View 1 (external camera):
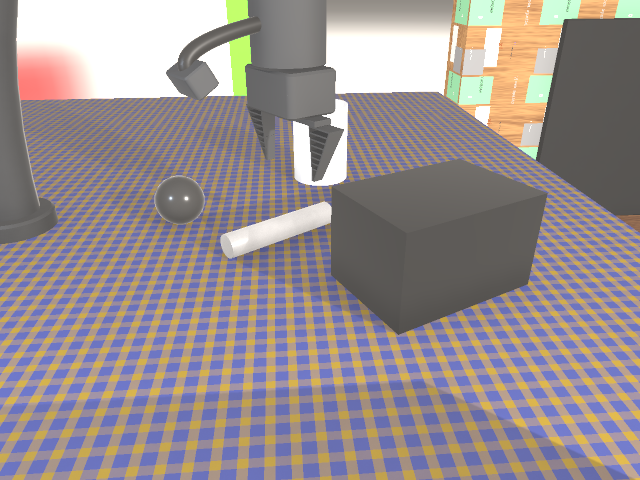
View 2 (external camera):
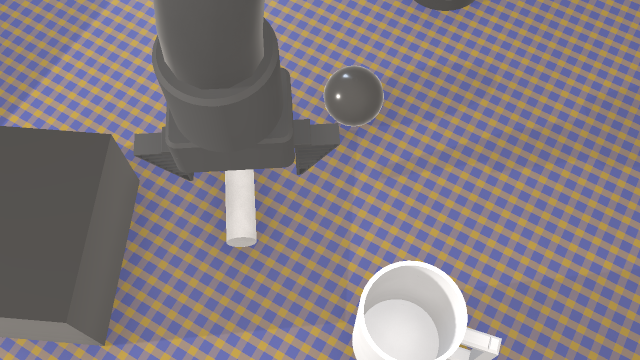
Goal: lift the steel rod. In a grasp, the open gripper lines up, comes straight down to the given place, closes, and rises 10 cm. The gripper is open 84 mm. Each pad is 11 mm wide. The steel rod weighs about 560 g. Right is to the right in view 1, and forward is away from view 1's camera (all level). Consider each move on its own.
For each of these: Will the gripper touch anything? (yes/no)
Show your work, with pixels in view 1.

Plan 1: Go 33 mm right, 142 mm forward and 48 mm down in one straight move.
Path of the gripper's tip: [292, 169] to [322, 167]
Height above the table: 73 mm to 25 mm
After 105 mm, the body of the gripper hits the mug at [309, 109].
Answer: yes

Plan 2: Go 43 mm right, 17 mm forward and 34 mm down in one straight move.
Path of the gripper's tip: [292, 169] to [331, 191]
Height above the table: 73 mm to 39 mm
Nothing is in the way.
Answer: no

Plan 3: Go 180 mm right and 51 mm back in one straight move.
Path of the gripper's tip: [292, 169] to [469, 185]
Height above the table: 73 mm to 73 mm
After 75 mm, a finger hits the box at [394, 173].
Answer: yes

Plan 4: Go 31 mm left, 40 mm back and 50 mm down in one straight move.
Path of the gripper's tip: [292, 169] to [263, 226]
Height above the table: 73 mm to 23 mm
Nothing is in the way.
Answer: no

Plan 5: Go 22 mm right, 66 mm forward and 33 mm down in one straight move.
Path of the gripper's tip: [292, 169] to [313, 176]
Height above the table: 73 mm to 40 mm
Nothing is in the way.
Answer: no
